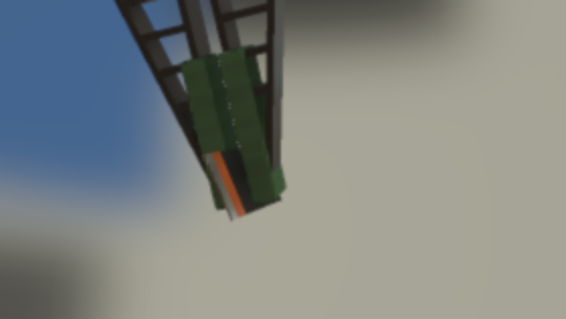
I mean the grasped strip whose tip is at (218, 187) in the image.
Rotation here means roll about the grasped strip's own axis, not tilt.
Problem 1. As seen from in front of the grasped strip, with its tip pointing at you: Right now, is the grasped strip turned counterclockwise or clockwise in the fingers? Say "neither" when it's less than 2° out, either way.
Counterclockwise
